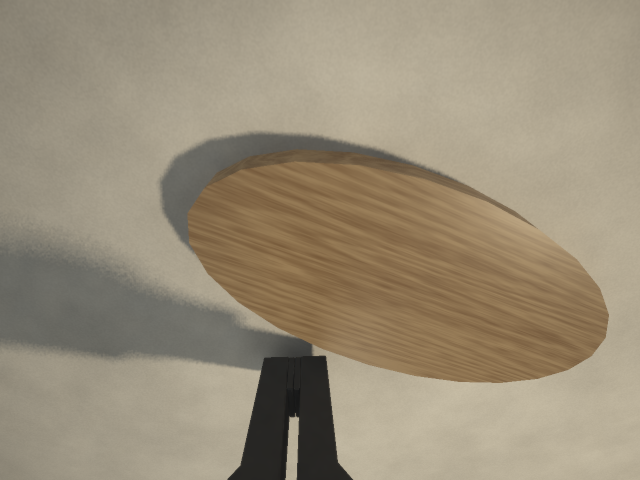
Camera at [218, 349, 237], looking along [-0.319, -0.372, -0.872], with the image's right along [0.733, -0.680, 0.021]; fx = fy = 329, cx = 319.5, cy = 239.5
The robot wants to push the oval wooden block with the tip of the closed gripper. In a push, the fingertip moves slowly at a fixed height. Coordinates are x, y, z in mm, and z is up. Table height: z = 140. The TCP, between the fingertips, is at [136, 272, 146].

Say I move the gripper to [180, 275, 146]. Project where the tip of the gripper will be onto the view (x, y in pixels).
[378, 309]

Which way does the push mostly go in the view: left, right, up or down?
right

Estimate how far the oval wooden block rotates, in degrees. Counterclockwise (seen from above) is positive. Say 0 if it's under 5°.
0

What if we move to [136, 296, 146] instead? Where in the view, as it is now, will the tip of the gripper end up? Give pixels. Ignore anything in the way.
[251, 340]

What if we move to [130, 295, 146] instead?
[243, 350]
